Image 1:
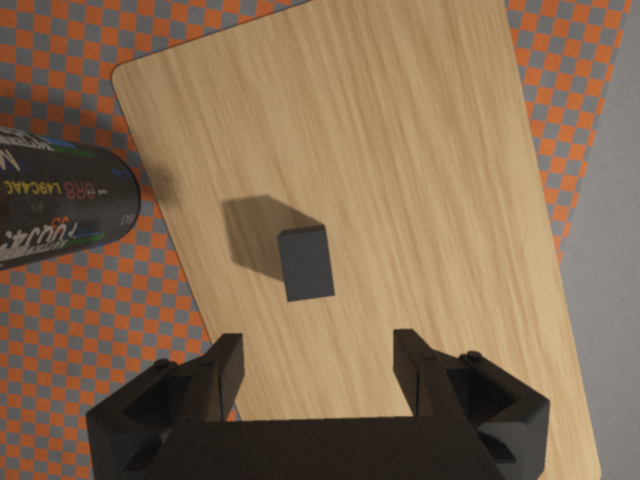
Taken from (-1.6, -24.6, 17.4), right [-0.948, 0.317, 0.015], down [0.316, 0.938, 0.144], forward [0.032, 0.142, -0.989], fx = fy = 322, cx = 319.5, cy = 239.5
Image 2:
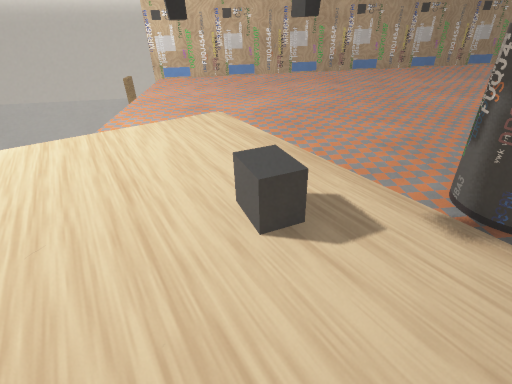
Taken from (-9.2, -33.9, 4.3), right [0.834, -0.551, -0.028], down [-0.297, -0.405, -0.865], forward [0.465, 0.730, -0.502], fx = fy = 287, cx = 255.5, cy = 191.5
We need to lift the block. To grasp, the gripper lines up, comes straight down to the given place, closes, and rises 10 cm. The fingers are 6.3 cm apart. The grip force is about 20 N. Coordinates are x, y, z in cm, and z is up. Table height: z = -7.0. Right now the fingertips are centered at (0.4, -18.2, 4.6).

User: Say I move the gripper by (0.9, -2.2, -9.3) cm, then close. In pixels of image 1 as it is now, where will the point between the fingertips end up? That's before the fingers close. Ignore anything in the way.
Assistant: (294, 263)

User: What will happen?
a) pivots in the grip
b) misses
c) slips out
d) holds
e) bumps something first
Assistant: d

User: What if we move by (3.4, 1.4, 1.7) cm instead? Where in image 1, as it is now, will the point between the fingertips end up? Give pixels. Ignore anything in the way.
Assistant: (245, 433)

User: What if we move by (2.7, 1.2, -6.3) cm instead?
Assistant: (282, 334)
